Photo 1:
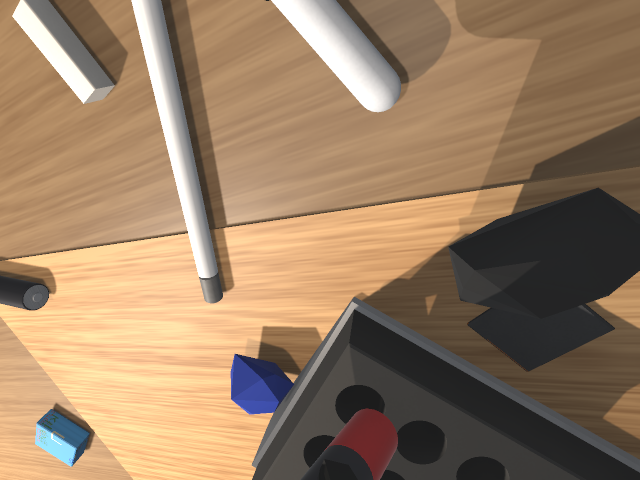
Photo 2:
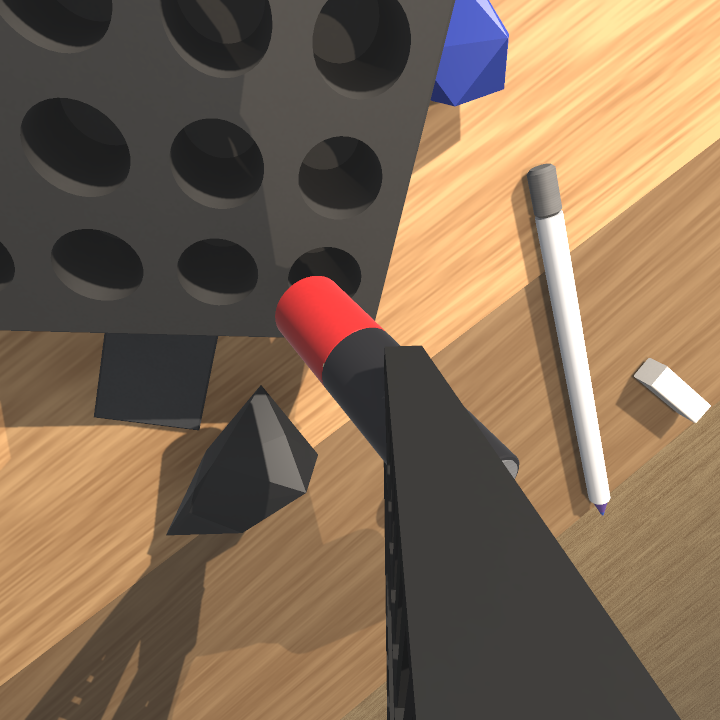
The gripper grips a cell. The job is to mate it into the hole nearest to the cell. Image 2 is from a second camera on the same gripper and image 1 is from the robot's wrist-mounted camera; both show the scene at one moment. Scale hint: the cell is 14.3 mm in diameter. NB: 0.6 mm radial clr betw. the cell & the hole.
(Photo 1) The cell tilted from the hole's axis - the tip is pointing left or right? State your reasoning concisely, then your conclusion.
Tip at [373, 432]
10 mm back along its center line: [360, 453]
If it were straight, that would be at [373, 460]
The difference has a component of 13.8 px left
At about 3.91 px/mm, that's 13.8 / 3.91 = 3.5 mm
Its tail end leans asin(3.5 / 10) = 20° that way, so its tip points right
Answer: right

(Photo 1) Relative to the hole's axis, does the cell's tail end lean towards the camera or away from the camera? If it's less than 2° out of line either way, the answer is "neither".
towards

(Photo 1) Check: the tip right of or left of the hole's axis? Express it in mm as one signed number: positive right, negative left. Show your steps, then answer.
Tip at [373, 432], hole at [360, 407]
Gap along the axis ≈ 8.9 mm
Pushed straight in, it lands at [374, 412]
Its miss has a component of 14.3 px right
Scale that way ≈ 3.29 px/mm
Offset = 14.3 / 3.29 = 4.3 mm
Answer: 4.3

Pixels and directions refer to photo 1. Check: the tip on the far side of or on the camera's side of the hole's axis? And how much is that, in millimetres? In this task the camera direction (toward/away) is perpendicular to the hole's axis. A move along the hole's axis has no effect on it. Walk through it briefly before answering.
Photo 1: tip at [373, 432], hole at [360, 407]
Photo 2: tip at [308, 307], hole at [325, 279]
Let g be the gap along the axis, d the offset away from photo 1's camera, and s the offset to the right in photo 1
s ≈ 4.3 mm
In photo 1 it looks 6.1 mm out along the axis: 0.59 g + 0.81 d - 0.02 s = 6.1
In photo 2 it looks 4.6 mm out along the axis: 0.56 g - 0.82 d + 0.13 s = 4.6
Solving: g = 8.9 mm, d = 1.2 mm
Answer: 1.2 mm to the far side

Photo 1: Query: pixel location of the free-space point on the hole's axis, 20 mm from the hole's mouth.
[356, 457]

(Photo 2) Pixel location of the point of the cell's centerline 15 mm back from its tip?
[347, 350]

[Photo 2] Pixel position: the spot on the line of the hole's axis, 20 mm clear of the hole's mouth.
[339, 341]

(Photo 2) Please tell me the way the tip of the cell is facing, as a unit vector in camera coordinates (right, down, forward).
[-0.54, -0.57, 0.62]

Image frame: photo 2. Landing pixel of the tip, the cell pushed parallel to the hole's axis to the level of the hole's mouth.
[303, 282]
